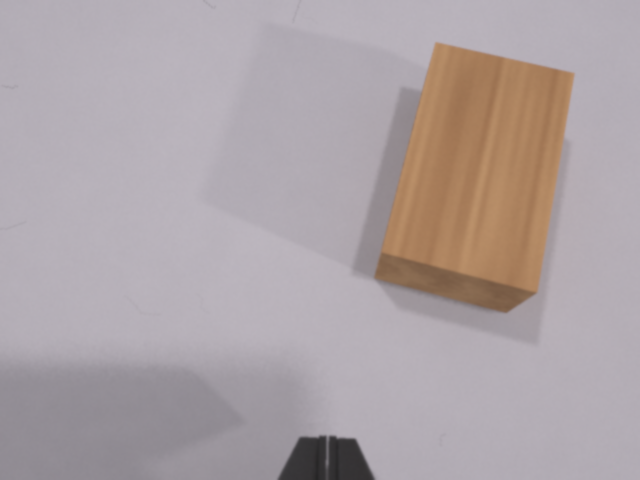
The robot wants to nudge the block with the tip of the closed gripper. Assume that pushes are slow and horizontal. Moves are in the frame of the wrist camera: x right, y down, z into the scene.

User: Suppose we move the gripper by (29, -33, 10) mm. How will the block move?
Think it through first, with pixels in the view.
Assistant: The push goes from (327, 451) to (474, 268).
In the view, it goes mostly up.
The center of mass is at (471, 178). Projected to the push's height, it's at (475, 171).
The push's line passes right of the center of mass.
Pushing up, right of the center of mass, turns it counterclockwise.
Answer: It slides, and turns counterclockwise by about 10° (seen from above).

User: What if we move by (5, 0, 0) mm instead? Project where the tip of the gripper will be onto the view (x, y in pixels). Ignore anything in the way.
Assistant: (357, 449)
